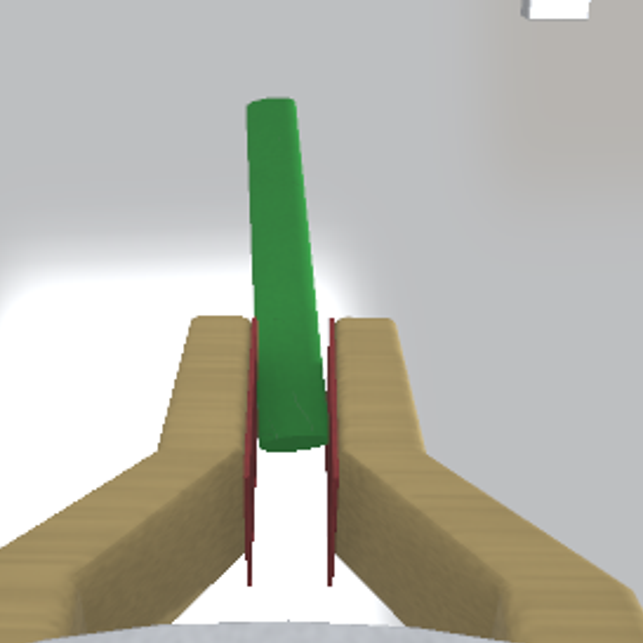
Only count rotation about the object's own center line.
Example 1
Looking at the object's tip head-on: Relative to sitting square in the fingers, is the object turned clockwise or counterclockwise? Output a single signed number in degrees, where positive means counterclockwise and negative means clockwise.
-5

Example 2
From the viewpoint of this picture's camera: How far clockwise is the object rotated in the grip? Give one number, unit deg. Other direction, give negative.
-5
